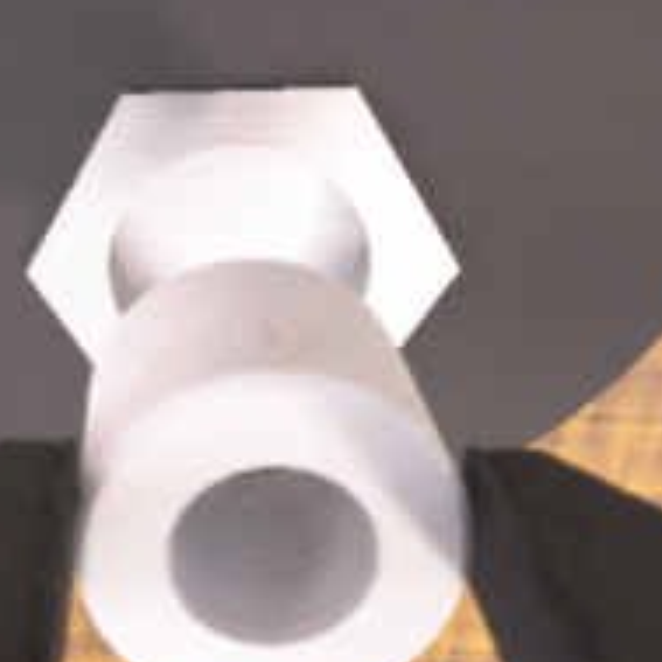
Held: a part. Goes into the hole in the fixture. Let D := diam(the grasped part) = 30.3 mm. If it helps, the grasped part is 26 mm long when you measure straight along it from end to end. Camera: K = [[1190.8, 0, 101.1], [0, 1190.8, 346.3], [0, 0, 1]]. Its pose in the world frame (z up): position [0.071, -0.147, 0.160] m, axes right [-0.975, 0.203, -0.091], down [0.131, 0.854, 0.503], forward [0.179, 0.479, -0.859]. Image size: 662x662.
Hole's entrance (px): (238, 271)
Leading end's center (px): (247, 406)
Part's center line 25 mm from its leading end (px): (270, 550)
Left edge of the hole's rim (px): (107, 274)
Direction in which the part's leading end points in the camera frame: [0.04, -0.40, 0.92]
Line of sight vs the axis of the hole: 27°
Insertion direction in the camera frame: [0.09, -0.50, 0.86]
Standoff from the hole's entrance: 38 mm
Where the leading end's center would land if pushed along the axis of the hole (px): (242, 239)
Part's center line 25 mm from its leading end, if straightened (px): (251, 580)
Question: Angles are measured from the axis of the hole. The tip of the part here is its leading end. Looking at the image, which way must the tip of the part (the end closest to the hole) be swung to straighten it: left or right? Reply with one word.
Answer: right
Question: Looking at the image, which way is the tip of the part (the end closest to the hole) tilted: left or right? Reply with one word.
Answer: left
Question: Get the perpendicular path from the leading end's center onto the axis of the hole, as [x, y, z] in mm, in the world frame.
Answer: [1.2, 4.2, 0.0]
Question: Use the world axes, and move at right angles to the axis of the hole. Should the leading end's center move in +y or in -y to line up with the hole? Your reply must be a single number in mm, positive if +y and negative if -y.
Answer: 4
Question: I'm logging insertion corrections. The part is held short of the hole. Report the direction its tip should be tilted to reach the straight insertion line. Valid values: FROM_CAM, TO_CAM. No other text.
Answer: TO_CAM
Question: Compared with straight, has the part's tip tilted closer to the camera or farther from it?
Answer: Farther from the camera.
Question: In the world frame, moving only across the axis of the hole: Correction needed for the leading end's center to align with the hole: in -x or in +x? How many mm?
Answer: +x, 1 mm
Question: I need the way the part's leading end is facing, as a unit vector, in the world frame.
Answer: [0.07, 0.11, -0.99]
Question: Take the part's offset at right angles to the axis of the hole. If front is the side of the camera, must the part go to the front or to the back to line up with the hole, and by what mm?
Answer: To the back, 4 mm.
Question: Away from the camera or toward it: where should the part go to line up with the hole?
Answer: Away from it
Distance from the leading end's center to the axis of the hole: 4 mm
